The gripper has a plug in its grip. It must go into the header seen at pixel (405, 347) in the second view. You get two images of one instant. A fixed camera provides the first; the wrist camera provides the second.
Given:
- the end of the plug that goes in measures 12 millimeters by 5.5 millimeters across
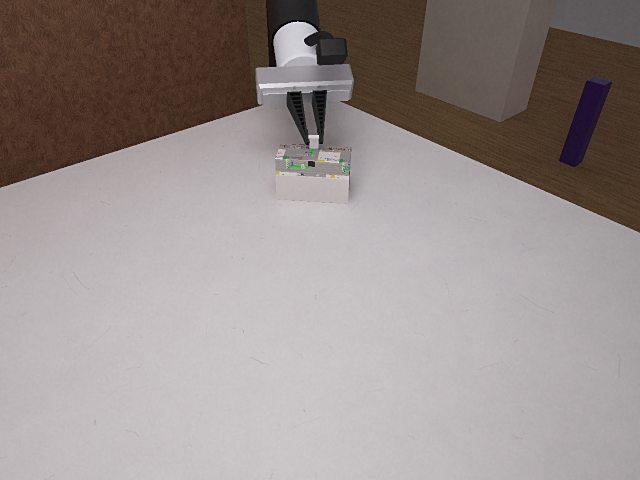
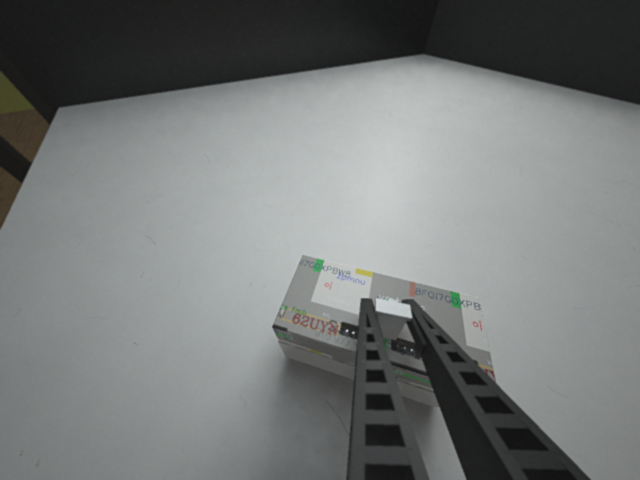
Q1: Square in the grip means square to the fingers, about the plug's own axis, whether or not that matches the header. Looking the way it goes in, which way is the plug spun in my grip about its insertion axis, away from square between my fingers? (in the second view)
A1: Clockwise
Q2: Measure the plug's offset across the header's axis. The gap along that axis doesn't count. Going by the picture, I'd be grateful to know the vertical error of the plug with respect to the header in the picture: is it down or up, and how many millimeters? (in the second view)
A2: Up, 5.8 mm
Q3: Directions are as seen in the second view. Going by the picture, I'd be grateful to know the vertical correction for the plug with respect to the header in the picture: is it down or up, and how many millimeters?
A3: Down, 5.8 mm
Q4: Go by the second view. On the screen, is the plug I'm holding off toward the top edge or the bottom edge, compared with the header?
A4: top
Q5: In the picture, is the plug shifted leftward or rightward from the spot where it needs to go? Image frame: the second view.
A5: It's shifted leftward.
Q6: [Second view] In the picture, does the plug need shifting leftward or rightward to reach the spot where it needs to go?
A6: It needs shifting rightward.
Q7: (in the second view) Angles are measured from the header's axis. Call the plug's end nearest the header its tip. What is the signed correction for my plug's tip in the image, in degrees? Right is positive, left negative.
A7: 4°
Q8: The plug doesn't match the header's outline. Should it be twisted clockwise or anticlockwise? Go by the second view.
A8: clockwise
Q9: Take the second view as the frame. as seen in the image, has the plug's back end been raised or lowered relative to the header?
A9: it's been raised.
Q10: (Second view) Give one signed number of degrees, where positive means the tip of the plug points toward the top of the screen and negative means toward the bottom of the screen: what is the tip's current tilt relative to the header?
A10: -12
